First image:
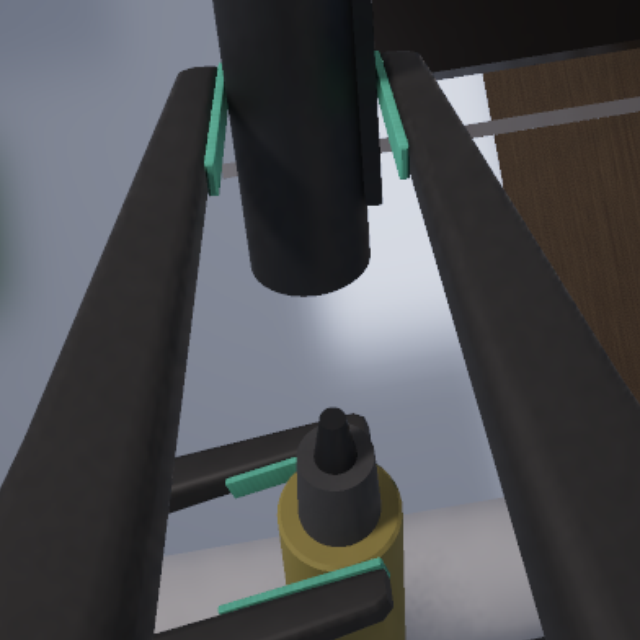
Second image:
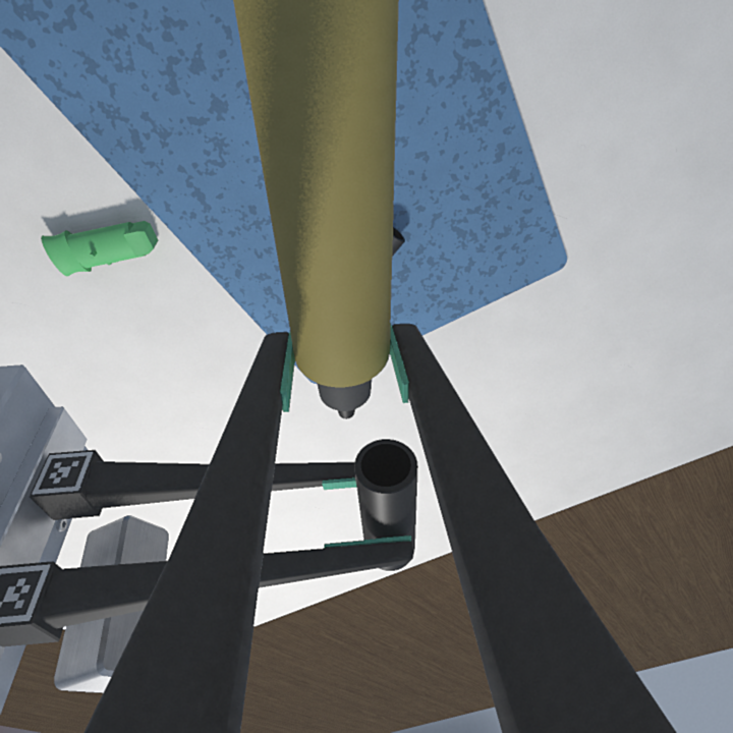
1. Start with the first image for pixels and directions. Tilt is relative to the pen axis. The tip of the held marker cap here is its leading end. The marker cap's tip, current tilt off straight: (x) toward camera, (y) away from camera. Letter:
x

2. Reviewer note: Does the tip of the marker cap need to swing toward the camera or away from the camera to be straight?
The tip needs to swing 2° away from the camera.

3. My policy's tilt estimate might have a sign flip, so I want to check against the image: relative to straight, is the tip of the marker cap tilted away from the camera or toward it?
The tip is tilted toward the camera.

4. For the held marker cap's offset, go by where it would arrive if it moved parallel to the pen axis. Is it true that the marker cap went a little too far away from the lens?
Yes

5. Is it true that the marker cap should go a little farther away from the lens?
No

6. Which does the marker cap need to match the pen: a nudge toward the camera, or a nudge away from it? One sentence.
It needs a nudge toward the camera.

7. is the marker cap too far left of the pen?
yes

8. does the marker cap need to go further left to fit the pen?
no

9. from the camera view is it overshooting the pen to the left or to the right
to the left
